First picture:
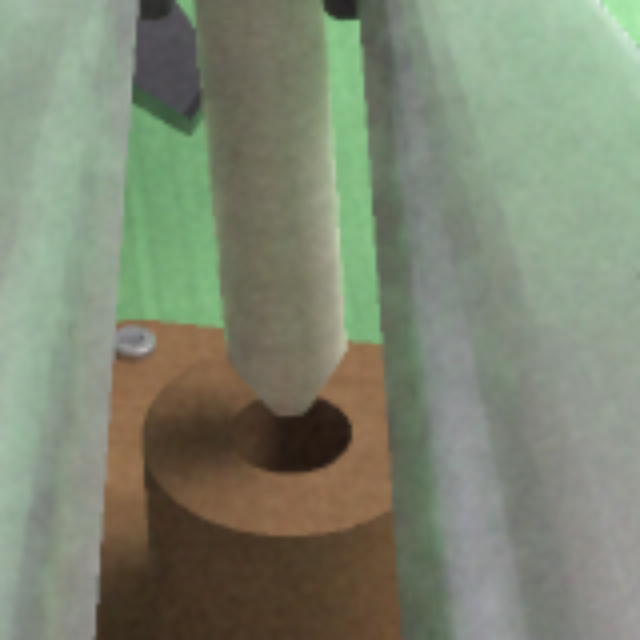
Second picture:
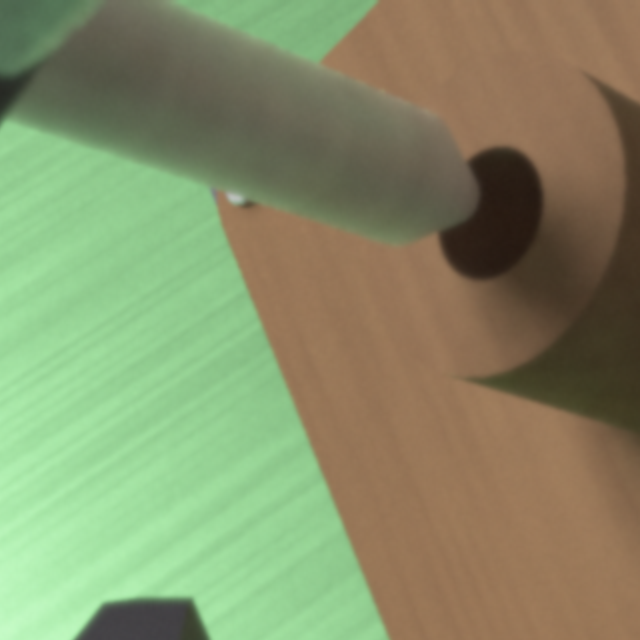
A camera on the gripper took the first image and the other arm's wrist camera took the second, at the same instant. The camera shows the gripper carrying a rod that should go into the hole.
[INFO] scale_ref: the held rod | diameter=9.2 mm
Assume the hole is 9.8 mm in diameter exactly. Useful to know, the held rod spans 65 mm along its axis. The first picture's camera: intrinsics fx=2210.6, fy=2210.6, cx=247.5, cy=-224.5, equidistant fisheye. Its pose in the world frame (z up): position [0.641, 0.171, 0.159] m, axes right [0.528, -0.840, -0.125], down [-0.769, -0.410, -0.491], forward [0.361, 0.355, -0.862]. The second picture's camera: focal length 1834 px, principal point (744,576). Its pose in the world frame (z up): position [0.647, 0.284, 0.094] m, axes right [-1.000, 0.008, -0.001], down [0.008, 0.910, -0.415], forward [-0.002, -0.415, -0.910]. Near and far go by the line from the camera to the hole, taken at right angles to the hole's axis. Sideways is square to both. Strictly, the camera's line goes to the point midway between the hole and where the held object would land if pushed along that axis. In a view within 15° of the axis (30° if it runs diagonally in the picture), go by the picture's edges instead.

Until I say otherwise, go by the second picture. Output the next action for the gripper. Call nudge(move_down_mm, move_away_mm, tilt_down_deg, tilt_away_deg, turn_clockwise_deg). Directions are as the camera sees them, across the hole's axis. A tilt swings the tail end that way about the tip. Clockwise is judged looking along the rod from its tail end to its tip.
nudge(0.2, 0.1, -2, 2, 0)
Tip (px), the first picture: (290,402)
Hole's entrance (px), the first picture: (290,432)
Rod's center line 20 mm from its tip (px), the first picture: (274,194)
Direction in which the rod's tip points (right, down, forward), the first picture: [0.07, 0.91, 0.41]
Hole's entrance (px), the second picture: (489,213)
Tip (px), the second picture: (459,197)
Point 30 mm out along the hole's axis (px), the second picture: (146,65)
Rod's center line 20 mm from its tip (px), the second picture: (241,115)
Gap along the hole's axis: 3.4 mm
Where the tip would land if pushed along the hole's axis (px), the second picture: (491,211)
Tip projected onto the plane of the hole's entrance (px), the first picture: (290,434)
